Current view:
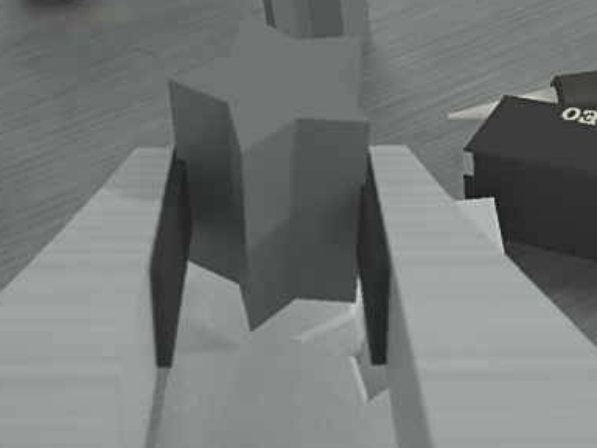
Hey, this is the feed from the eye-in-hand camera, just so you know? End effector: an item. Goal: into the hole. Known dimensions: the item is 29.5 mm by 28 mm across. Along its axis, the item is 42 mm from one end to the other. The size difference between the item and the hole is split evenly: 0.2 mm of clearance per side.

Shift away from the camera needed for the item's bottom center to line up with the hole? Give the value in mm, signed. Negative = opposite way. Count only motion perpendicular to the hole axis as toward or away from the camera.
-5.7
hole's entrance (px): (394, 329)

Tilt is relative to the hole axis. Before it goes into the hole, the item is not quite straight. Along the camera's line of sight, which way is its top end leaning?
Toward the camera

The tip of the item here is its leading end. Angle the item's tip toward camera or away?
toward
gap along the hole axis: 14.3 mm
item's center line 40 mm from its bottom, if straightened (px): (240, 52)

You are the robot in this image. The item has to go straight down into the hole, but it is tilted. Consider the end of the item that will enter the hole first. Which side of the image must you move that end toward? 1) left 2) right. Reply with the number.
2

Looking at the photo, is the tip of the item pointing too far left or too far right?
It's pointing too far left.
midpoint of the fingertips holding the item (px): (271, 187)
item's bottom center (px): (279, 260)

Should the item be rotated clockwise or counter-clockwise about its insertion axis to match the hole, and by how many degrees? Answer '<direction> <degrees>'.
clockwise 2
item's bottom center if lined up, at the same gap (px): (387, 266)
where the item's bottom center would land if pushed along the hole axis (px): (291, 322)
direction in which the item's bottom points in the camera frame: [-0.01, 0.66, 0.76]
